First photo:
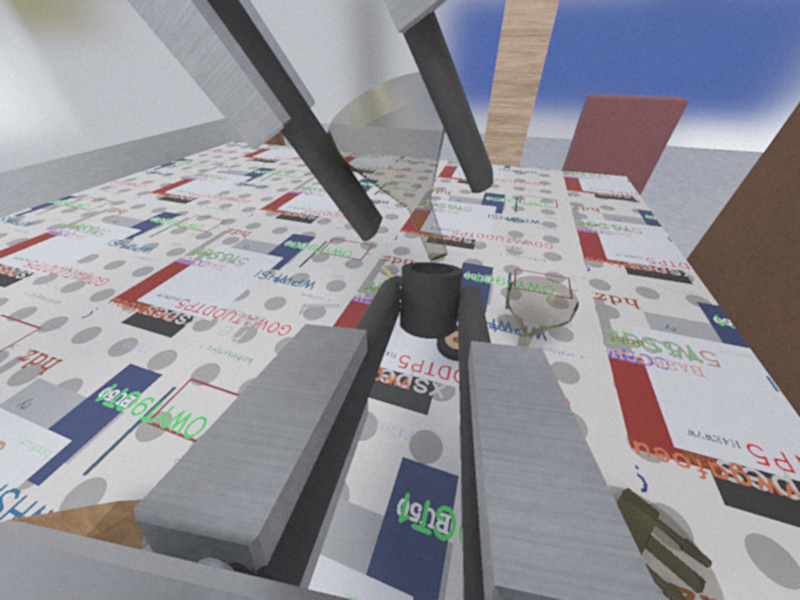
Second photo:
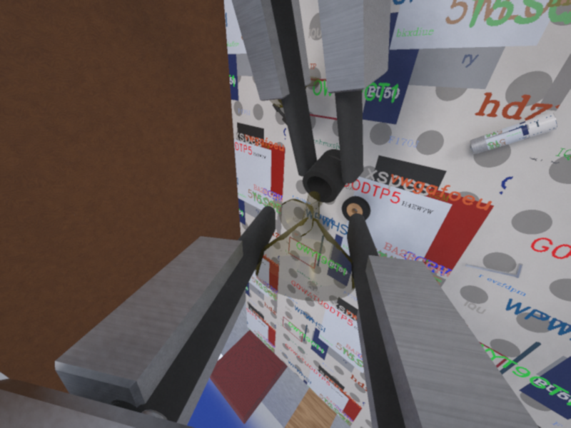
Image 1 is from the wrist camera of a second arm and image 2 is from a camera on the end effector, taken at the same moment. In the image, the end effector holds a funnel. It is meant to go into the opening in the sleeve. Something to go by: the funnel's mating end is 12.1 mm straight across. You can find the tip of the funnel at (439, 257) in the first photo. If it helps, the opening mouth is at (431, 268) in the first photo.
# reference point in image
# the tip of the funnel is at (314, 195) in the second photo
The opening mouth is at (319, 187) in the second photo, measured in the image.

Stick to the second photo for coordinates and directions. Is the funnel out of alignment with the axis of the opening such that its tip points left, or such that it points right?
left
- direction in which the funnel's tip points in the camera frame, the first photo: [0.38, 0.90, 0.21]
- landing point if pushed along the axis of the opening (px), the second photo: (316, 192)
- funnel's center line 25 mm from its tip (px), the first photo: (421, 210)
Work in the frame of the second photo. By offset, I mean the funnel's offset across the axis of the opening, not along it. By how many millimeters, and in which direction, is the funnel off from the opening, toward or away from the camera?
5.8 mm away from the camera
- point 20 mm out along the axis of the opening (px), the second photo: (305, 204)
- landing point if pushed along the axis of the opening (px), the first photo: (438, 266)
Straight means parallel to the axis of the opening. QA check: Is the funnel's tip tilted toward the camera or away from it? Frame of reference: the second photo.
The tip is tilted 14.5° away from the camera.
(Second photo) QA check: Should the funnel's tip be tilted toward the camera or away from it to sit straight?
The tip should be tilted 14.5° toward the camera.
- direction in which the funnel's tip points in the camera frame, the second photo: [0.17, -0.74, 0.66]
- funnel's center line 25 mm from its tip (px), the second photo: (311, 220)
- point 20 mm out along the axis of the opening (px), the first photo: (435, 227)
